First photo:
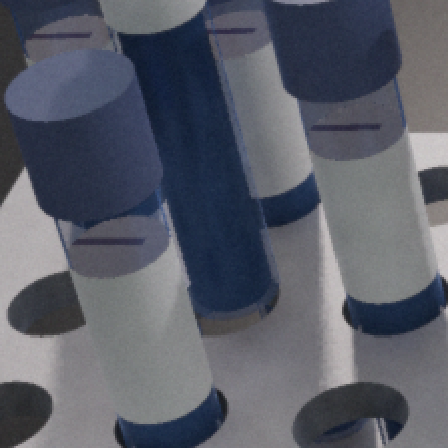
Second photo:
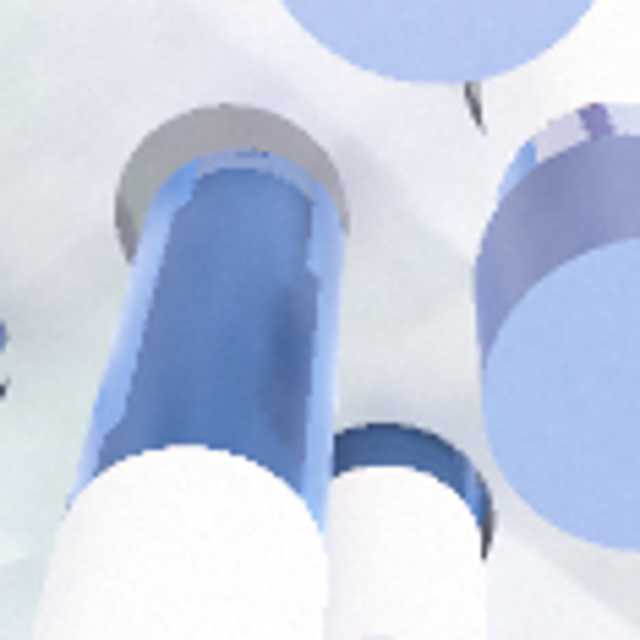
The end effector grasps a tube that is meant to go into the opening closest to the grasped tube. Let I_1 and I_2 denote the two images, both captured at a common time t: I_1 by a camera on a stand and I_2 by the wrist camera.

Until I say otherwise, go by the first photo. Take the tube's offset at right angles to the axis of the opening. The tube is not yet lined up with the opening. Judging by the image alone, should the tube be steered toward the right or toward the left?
Toward the left
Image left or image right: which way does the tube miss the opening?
Image right
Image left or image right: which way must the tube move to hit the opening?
Image left
